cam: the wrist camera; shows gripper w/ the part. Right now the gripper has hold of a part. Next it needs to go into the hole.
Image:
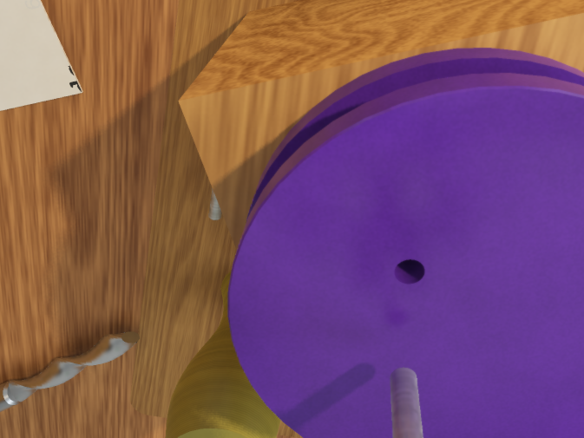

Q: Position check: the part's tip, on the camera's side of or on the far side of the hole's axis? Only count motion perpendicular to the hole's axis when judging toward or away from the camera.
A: far side
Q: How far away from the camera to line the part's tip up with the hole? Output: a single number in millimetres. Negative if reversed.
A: -20.3
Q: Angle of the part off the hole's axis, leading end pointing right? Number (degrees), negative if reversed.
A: 1
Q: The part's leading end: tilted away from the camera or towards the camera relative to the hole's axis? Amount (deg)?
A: 4° away
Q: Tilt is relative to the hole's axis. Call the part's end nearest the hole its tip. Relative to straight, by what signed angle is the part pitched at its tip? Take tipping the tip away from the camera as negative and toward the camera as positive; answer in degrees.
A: -4°
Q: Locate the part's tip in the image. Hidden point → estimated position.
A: (403, 375)
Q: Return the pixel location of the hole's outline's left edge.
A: (394, 273)
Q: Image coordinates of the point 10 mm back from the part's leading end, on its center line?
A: (406, 416)
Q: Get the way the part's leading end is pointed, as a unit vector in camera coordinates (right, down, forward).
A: [0.00, -0.35, 0.94]
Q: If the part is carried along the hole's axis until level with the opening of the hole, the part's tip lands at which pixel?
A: (399, 345)
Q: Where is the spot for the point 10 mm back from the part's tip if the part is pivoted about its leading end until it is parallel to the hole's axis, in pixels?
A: (407, 418)
